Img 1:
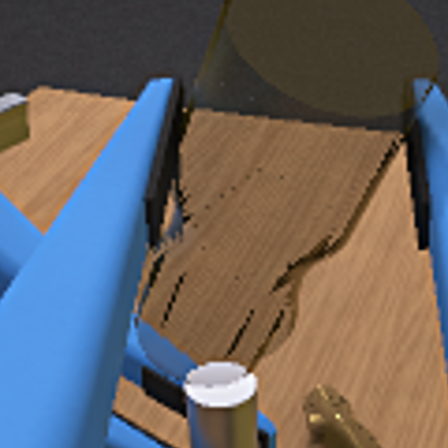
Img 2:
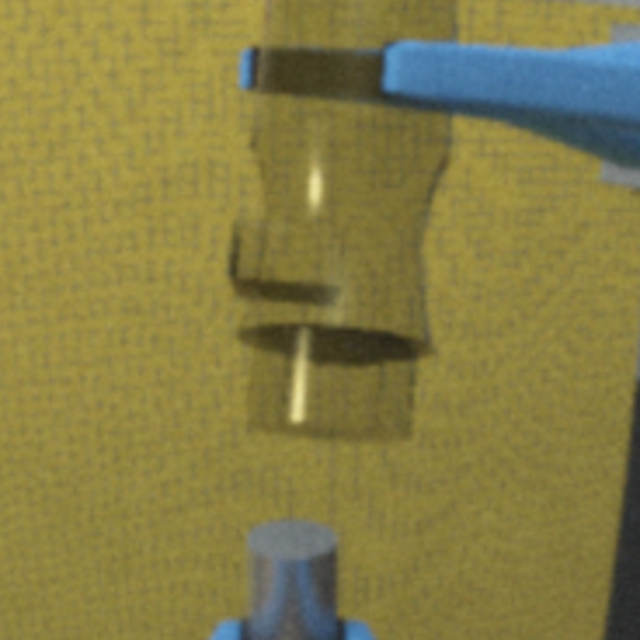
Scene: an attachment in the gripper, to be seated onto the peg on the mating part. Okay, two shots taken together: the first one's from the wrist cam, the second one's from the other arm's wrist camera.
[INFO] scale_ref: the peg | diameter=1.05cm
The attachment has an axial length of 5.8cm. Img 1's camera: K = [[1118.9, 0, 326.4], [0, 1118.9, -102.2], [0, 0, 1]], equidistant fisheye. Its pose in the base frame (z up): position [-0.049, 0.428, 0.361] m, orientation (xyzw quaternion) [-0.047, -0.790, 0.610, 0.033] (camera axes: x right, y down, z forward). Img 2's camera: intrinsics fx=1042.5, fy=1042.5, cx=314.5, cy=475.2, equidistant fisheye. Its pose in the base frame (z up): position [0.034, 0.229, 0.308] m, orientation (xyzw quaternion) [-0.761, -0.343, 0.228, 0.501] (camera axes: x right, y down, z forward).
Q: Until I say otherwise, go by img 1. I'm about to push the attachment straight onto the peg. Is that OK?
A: Not yet. Tilt the attachment's rear end 15° to the left and 21° further from the camera, pivoting on its leading end. Move the attachment 0.0024 m to the right and 0.0033 m further from the camera. Then push it straight on.
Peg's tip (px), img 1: [220, 383]
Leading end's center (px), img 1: [200, 331]
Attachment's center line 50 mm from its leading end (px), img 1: [309, 87]
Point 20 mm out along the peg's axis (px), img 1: [214, 274]
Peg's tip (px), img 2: [292, 538]
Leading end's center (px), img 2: [327, 434]
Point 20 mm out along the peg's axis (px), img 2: [290, 370]
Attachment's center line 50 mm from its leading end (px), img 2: [360, 25]
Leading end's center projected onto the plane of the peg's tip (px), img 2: [327, 537]
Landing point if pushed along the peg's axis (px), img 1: [204, 398]
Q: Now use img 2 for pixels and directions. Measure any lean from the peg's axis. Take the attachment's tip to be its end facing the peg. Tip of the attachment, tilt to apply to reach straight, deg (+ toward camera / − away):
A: -25°
